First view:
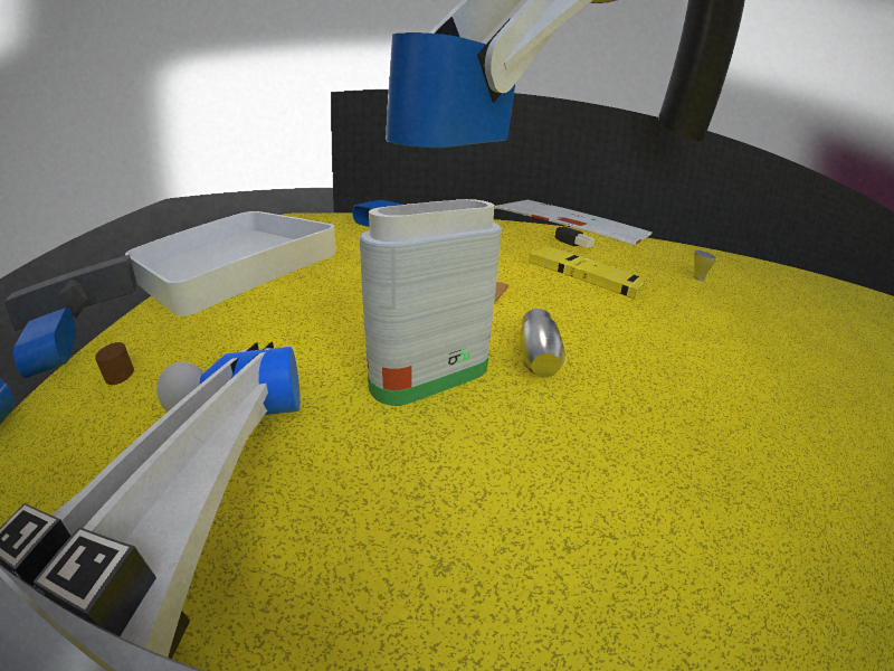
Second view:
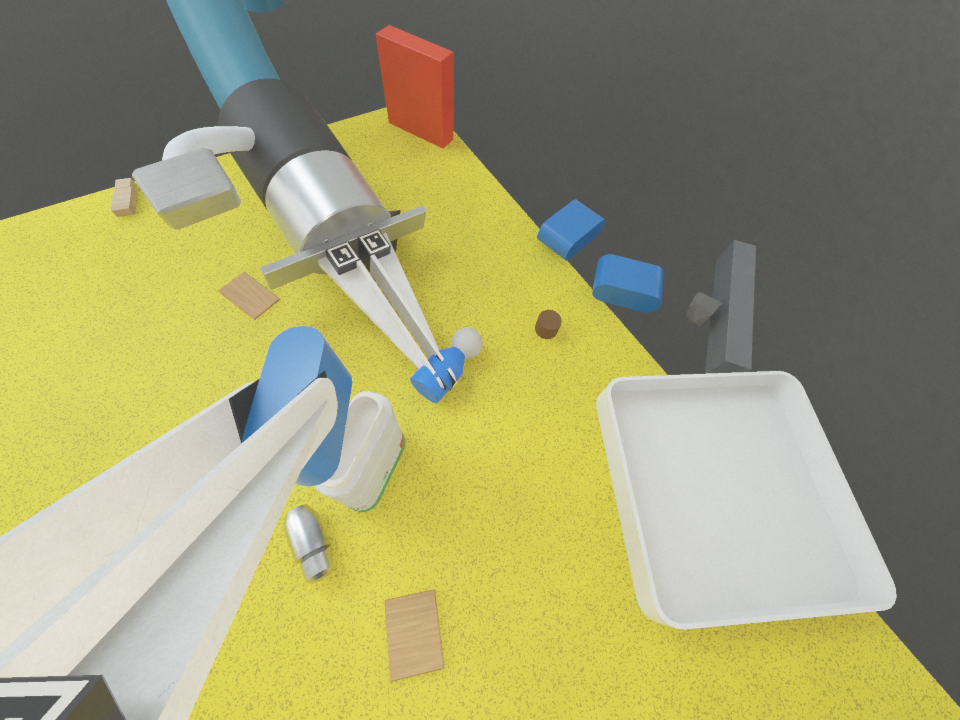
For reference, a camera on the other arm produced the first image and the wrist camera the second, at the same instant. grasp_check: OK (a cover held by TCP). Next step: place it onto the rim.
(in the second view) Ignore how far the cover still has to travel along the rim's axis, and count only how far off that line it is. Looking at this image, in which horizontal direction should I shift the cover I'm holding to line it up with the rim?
To the right.
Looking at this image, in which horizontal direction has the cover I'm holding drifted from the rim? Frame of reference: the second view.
To the left.
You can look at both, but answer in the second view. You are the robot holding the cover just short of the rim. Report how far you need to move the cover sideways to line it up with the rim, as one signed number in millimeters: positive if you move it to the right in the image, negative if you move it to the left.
+6 mm
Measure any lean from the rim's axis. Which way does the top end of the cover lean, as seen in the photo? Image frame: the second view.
Left
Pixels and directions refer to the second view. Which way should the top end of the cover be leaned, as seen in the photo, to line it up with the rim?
Right
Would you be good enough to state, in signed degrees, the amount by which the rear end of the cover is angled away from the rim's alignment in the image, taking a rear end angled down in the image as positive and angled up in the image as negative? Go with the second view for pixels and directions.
-3°
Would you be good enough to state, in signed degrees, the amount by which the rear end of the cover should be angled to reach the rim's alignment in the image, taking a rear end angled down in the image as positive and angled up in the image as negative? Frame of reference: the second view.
+3°
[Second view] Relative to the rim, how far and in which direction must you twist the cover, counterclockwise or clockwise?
Twist it 22° clockwise.
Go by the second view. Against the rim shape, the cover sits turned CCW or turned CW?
CCW
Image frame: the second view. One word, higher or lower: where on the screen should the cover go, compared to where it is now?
higher
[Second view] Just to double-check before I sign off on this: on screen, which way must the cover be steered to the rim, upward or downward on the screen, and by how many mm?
Upward, 1 mm
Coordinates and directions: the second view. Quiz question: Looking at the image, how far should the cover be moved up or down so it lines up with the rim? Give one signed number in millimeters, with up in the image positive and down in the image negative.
+1 mm
